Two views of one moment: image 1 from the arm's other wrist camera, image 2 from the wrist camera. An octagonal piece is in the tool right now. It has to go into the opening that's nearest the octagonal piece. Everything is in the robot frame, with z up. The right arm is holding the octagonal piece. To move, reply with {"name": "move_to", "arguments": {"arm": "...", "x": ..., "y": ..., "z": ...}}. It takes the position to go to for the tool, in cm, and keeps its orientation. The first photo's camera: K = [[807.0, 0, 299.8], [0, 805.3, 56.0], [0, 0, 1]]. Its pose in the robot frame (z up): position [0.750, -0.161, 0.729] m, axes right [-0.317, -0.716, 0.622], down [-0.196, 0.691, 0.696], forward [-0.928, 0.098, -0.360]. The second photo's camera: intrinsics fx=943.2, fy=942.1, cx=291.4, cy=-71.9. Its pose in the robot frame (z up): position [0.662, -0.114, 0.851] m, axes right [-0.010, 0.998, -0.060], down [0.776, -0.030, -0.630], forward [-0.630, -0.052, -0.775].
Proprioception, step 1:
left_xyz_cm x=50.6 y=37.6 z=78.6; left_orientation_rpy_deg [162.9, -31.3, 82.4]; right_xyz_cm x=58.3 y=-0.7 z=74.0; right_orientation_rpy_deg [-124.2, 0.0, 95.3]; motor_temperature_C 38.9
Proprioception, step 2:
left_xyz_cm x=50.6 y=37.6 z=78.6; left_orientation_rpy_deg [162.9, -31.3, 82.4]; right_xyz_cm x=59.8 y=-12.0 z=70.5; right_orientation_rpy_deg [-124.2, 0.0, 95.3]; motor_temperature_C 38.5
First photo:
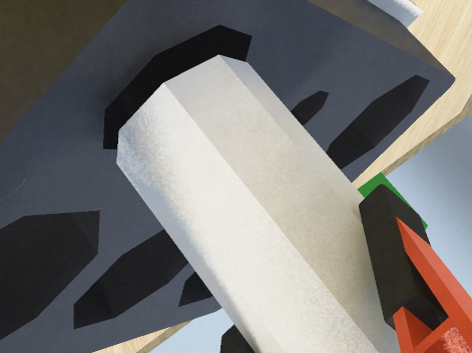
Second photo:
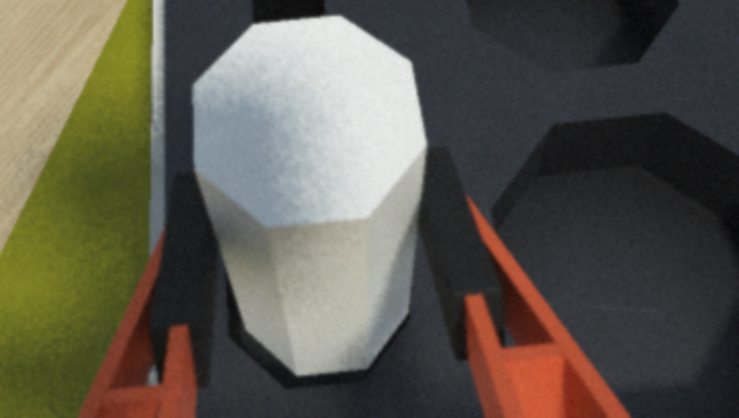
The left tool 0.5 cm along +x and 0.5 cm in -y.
{"name": "move_to", "arguments": {"arm": "left", "x": 51.1, "y": 37.1, "z": 78.6}}

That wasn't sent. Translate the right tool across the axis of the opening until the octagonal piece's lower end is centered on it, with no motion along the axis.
{"name": "move_to", "arguments": {"arm": "right", "x": 59.7, "y": -12.2, "z": 70.5}}

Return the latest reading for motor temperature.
38.5 C
